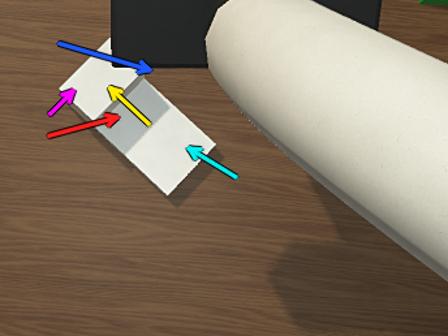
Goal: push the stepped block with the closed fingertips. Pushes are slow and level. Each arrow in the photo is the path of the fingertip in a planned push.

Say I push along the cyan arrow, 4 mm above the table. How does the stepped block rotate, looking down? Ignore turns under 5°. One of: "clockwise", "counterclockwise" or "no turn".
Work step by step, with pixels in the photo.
The push goes from (235, 177) to (189, 148).
In the photo, it goes mostly left.
The center of mass is at (122, 104).
The push's line passes through the center of mass.
Pushing left, through the center of mass, slides it with almost no turn.
Answer: no turn
